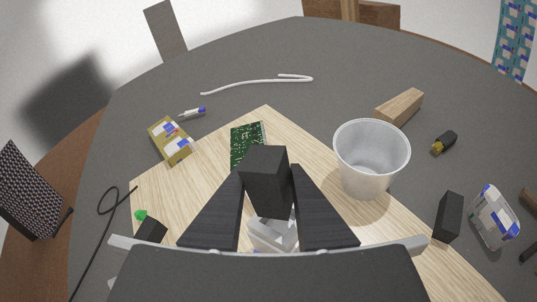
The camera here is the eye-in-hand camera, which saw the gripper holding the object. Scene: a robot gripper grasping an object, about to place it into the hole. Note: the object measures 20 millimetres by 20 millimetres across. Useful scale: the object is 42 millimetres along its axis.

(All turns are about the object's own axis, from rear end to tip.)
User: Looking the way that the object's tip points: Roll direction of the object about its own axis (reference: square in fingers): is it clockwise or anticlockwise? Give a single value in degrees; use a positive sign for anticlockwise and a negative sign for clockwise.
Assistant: -16

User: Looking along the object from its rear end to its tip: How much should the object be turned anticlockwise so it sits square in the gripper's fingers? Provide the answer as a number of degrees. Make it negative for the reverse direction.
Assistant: 16
